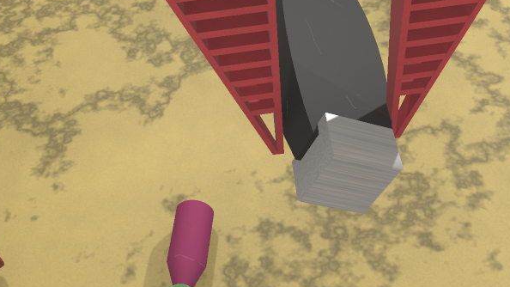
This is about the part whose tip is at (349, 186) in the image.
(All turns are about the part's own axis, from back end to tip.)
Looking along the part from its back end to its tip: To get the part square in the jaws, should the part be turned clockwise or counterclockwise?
Clockwise
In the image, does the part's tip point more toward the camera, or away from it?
Toward
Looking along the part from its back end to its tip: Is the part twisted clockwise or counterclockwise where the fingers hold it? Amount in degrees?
Counterclockwise, 26.6°
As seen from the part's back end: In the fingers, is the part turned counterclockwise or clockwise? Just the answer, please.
Counterclockwise
